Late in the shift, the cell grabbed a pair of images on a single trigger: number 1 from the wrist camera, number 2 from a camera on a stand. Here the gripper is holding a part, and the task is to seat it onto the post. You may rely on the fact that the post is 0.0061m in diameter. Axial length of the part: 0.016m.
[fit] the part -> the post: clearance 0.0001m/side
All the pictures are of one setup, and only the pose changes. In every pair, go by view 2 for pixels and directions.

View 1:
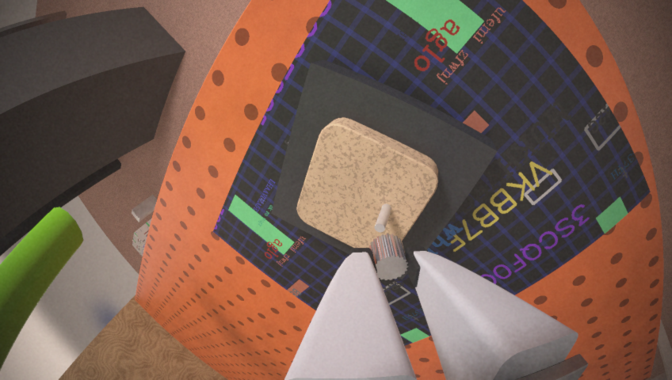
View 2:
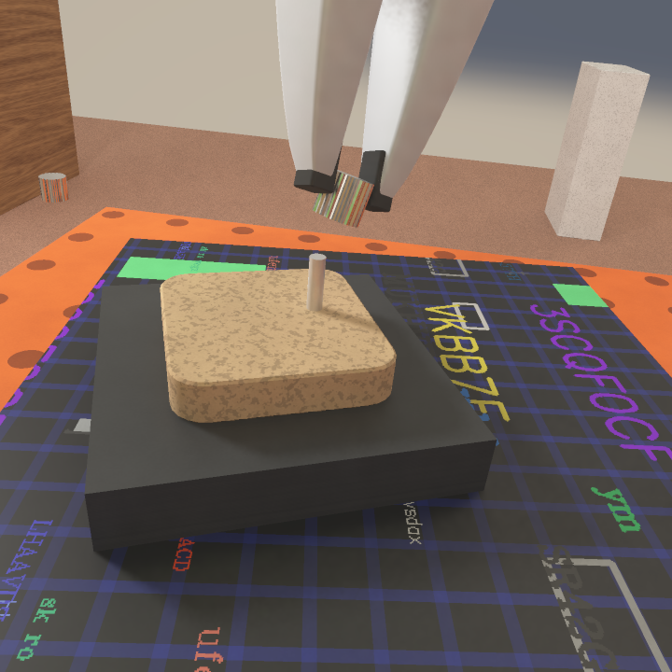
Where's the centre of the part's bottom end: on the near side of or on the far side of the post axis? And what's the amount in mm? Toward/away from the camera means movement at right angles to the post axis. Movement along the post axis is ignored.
far side, 3.6 mm
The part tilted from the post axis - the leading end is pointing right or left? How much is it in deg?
left, 16°
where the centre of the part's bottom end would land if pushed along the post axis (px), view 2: [332, 254]
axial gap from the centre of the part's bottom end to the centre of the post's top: 13.9 mm

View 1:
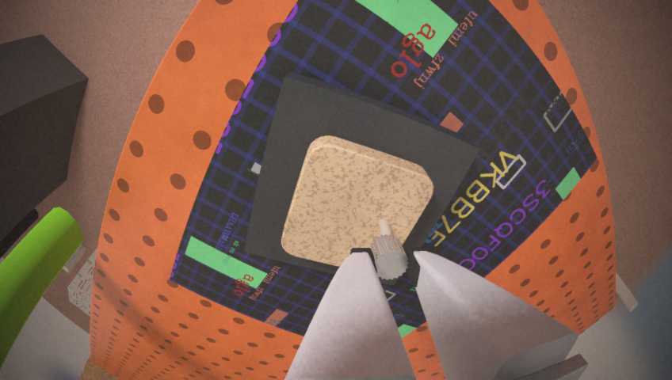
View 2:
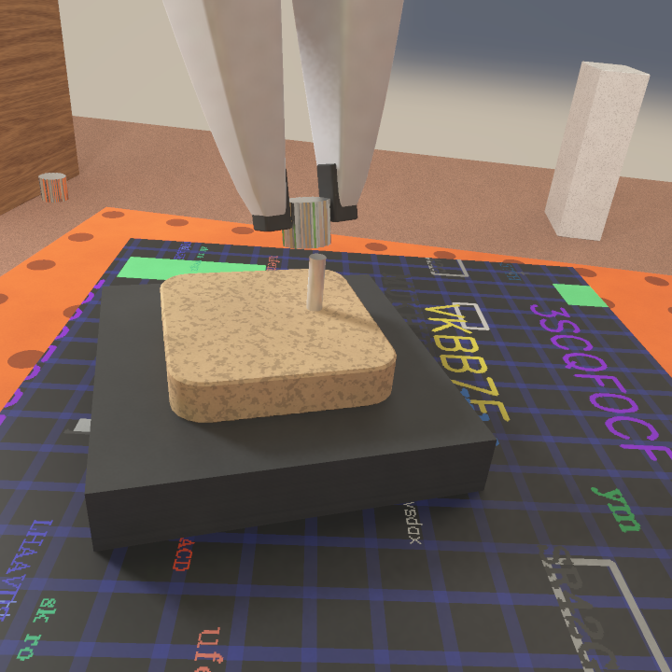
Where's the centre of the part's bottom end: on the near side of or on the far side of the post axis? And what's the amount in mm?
far side, 0.3 mm
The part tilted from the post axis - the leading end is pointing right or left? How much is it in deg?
right, 6°
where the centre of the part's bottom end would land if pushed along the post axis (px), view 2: [306, 255]
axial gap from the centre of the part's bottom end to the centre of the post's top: 4.4 mm

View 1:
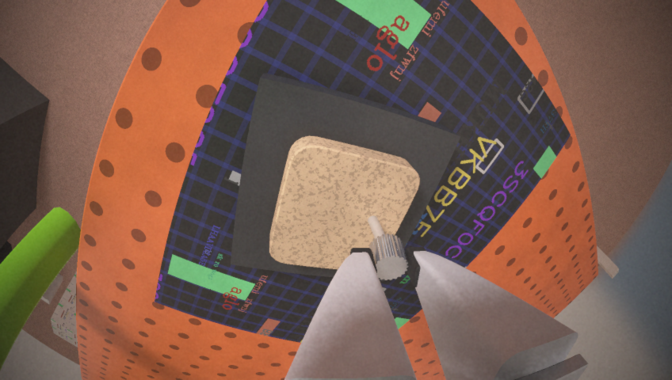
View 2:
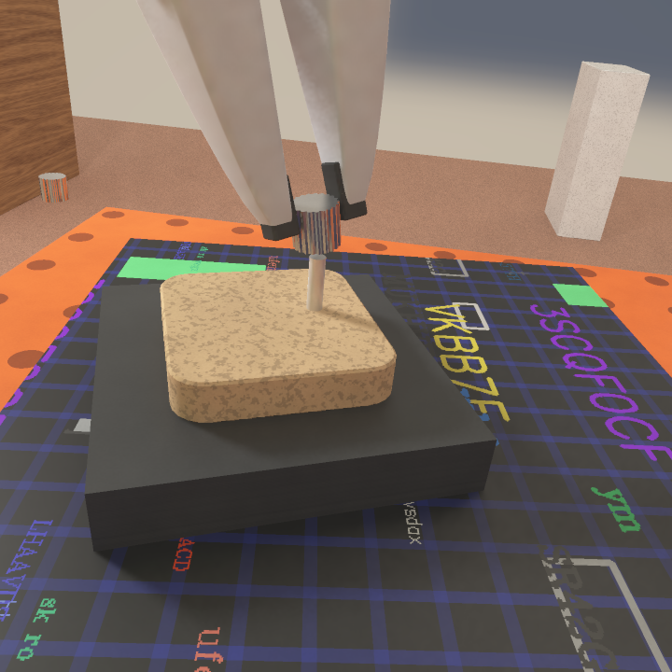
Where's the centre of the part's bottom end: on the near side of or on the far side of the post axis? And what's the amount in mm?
far side, 1.2 mm
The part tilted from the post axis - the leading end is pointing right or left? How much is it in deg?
right, 7°
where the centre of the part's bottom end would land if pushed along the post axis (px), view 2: [316, 255]
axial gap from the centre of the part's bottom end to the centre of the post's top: 4.5 mm
